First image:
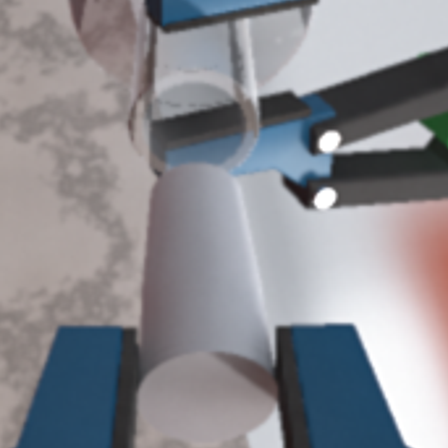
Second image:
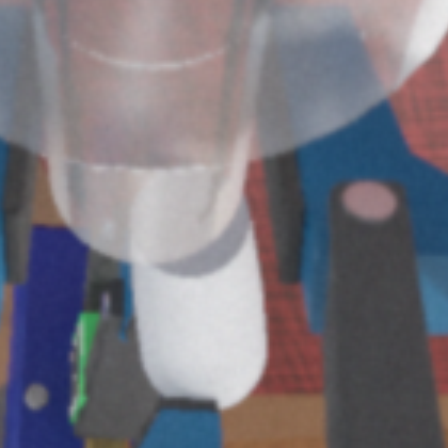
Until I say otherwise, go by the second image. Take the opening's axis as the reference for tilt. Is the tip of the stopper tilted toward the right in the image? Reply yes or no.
no
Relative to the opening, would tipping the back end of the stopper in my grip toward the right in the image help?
No
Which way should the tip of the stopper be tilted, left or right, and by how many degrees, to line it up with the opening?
Right, 5 degrees
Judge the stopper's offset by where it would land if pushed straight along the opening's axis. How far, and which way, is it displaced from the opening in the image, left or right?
5.9 mm right
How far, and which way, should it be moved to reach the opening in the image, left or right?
5.9 mm left
